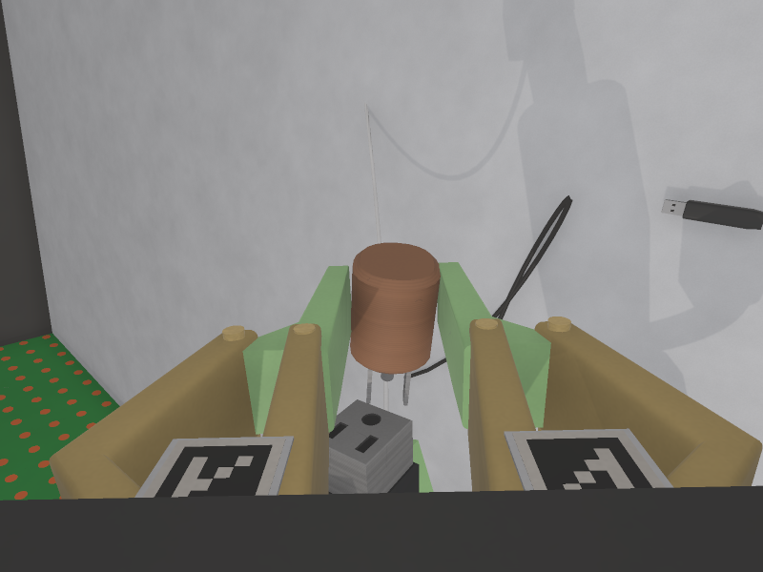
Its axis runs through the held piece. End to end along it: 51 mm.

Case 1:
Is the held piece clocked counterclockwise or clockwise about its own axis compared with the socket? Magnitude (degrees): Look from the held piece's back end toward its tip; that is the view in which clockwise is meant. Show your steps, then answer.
Across its tip, its midline runs from (367, 387) to (406, 390)
Matched to the socket, that would run from (371, 380) to (403, 397)
So it's rolled about 34° counterclockwise
=> Counterclockwise, 34°

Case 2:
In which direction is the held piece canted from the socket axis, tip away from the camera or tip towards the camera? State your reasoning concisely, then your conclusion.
If it were straight, the held piece would be seen about 57° from end-on
It's seen about 49° from end-on
Its back end leans 57 - 49 = 8° towards the camera, so its tip points away from the camera
=> Away

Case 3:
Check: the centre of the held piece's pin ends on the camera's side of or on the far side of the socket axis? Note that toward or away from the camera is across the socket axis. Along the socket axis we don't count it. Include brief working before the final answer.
Tip at (387, 388), socket at (360, 428)
Gap along the axis ≈ 6.1 mm
Pushed straight in, it lands at (387, 403)
Its miss has a component of 23.3 px away from the camera
Scale that way ≈ 1.73 px/mm
Offset = 23.3 / 1.73 = 13.5 mm
=> Far side

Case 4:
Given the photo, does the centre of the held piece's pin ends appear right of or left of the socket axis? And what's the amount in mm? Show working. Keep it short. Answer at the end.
Tip at (387, 388), socket at (360, 428)
Gap along the axis ≈ 6.1 mm
Pushed straight in, it lands at (387, 403)
Its miss has a component of 27.8 px right
Scale that way ≈ 2.88 px/mm
Offset = 27.8 / 2.88 = 9.7 mm
=> Right, 9.7 mm
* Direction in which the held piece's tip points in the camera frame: [-0.05, 0.87, 0.48]
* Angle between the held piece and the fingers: 82°
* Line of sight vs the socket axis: 53°
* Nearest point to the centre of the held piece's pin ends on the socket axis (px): (360, 413)
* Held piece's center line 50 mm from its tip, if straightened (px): (381, 254)
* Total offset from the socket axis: 16.6 mm
